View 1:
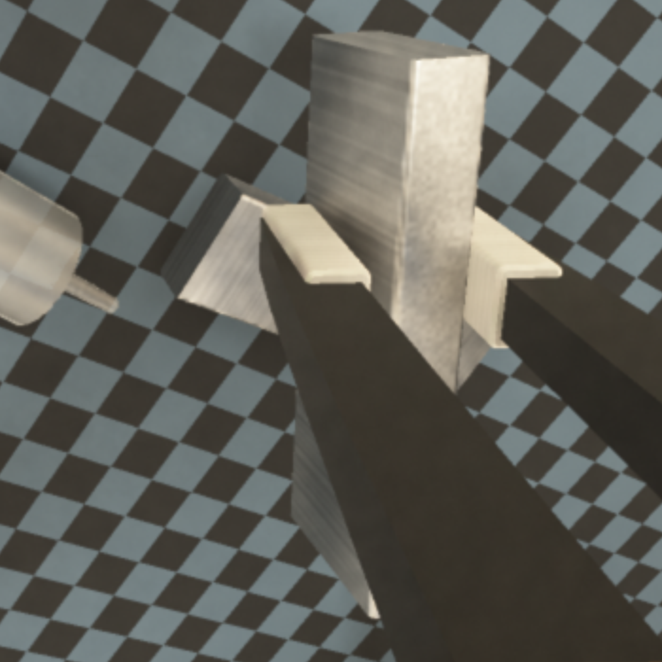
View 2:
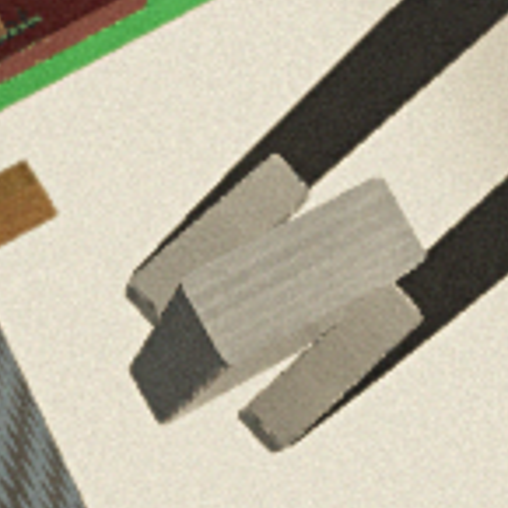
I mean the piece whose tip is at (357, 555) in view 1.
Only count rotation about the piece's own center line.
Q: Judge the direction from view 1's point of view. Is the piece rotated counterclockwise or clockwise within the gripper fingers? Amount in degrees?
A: counterclockwise, 13°

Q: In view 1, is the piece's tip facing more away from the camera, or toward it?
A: away
